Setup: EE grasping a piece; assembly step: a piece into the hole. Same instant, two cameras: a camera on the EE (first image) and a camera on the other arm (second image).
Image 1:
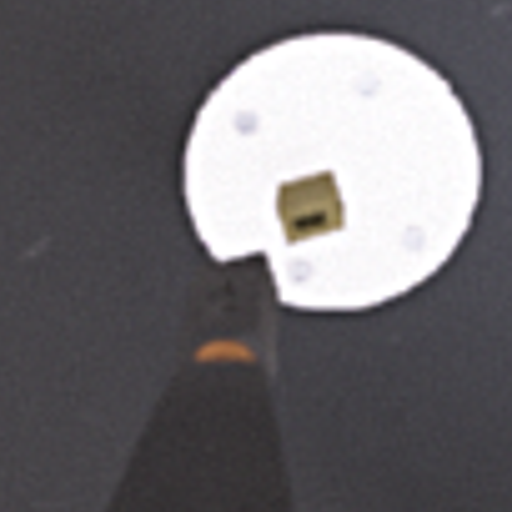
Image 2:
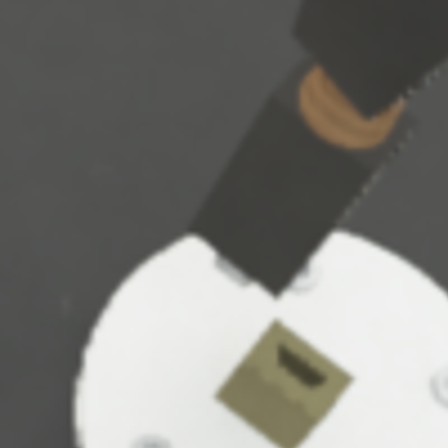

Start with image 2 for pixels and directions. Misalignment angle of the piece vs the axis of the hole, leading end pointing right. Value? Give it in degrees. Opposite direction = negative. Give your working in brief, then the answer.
Leading end at (231, 272)
30 mm back along its center line: (313, 154)
If it were straight, that would be at (306, 161)
The difference has a component of 7.5 px right
At about 9.51 px/mm, that's 7.5 / 9.51 = 0.8 mm
Its back end leans asin(0.8 / 30) = 2° that way, so its leading end points left
Answer: -2

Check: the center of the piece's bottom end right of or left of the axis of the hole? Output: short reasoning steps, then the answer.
Leading end at (231, 272), hole at (299, 368)
Gap along the axis ≈ 8.0 mm
Pushed straight in, it lands at (214, 297)
Its miss has a component of 76.5 px left
Scale that way ≈ 8.19 px/mm
Offset = 76.5 / 8.19 = 9.3 mm
Answer: Left

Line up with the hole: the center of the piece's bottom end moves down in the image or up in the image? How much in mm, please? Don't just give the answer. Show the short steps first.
Leading end at (231, 272), hole at (299, 368)
Gap along the axis ≈ 8.0 mm
Pushed straight in, it lands at (214, 297)
Its miss has a component of 69.7 px up in the image
Scale that way ≈ 7.84 px/mm
Offset = 69.7 / 7.84 = 8.9 mm
Answer: 8.9 mm down
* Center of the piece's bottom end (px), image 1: (241, 257)
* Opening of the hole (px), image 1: (310, 221)
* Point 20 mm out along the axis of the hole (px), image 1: (311, 270)
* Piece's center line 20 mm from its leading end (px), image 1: (233, 306)
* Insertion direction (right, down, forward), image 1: [0.01, -0.42, 0.91]
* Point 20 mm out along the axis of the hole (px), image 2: (352, 306)
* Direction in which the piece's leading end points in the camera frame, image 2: [-0.07, 0.48, 0.88]
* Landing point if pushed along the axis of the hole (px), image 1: (243, 238)
